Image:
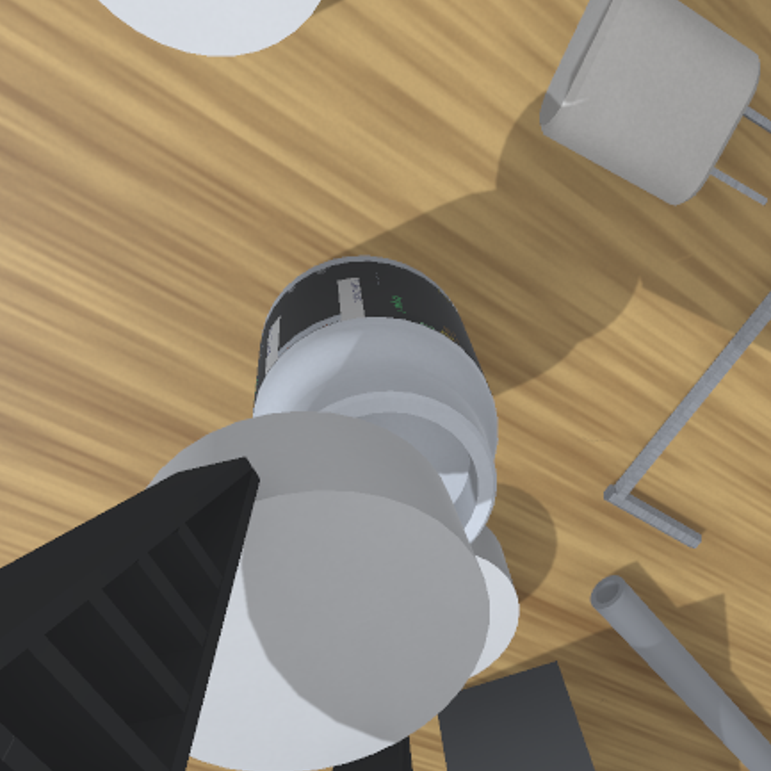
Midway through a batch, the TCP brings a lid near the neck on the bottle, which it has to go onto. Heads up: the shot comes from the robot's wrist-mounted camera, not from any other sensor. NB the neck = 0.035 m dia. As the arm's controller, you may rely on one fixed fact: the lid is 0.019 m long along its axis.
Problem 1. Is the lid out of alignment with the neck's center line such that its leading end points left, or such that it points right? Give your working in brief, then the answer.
Leading end at (301, 550)
10 mm back along its center line: (308, 597)
If it were straight, that would be at (301, 596)
The difference has a component of 7.5 px right
At about 8.78 px/mm, that's 7.5 / 8.78 = 0.9 mm
Its back end leans asin(0.9 / 10) = 5° that way, so its leading end points left
Answer: left
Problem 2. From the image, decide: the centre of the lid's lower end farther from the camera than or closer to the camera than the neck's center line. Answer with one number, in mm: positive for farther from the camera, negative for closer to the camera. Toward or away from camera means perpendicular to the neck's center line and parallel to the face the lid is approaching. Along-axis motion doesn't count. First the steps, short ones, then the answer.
Leading end at (301, 550), neck at (388, 494)
Gap along the axis ≈ 24.0 mm
Pushed straight on, it lands at (301, 461)
Its miss has a component of 38.6 px closer to the camera
Scale that way ≈ 5.62 px/mm
Offset = 38.6 / 5.62 = 6.9 mm
Answer: -6.9
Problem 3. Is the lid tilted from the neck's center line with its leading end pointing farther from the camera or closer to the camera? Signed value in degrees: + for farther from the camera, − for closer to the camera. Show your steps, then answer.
Leading end at (301, 550)
10 mm back along its center line: (308, 597)
If it were straight, that would be at (301, 596)
The difference has a component of 1.3 px farther from the camera
At about 6.71 px/mm, that's 1.3 / 6.71 = 0.2 mm
Its back end leans asin(0.2 / 10) = 1° that way, so its leading end points closer to the camera
Answer: -1
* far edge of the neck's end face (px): (392, 579)
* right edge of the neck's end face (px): (493, 486)
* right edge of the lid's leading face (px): (455, 529)
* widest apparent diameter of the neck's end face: 217 px
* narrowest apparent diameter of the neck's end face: 182 px
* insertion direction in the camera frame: [-0.27, -0.50, 0.83]
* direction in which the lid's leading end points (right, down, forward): [-0.35, -0.50, 0.79]
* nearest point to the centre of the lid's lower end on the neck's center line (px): (401, 583)
